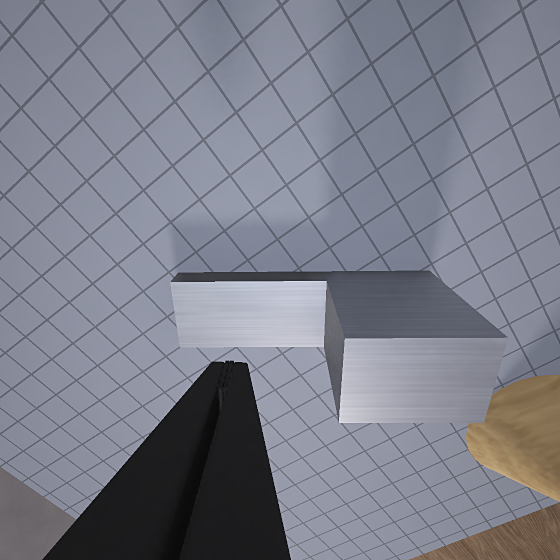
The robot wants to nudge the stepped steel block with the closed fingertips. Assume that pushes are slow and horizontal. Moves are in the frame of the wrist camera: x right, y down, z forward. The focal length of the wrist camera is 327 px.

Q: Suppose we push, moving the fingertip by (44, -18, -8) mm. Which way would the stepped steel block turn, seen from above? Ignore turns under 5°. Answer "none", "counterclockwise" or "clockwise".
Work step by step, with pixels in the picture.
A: The push goes from (230, 378) to (351, 335).
In the picture, it goes mostly right.
The center of mass is at (356, 328). Projected to the push's height, it's at (371, 366).
The push's line passes above the center of mass.
Pushing right, above the center of mass, turns it clockwise.
Answer: clockwise
